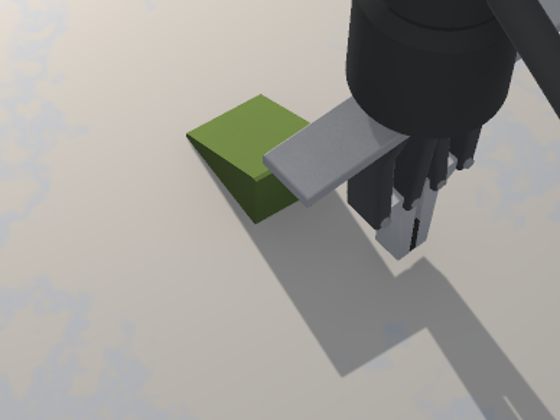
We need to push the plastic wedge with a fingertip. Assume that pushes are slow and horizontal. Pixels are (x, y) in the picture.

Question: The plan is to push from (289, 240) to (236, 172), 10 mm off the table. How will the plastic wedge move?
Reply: It slides, and turns clockwise by about 30° (seen from above).
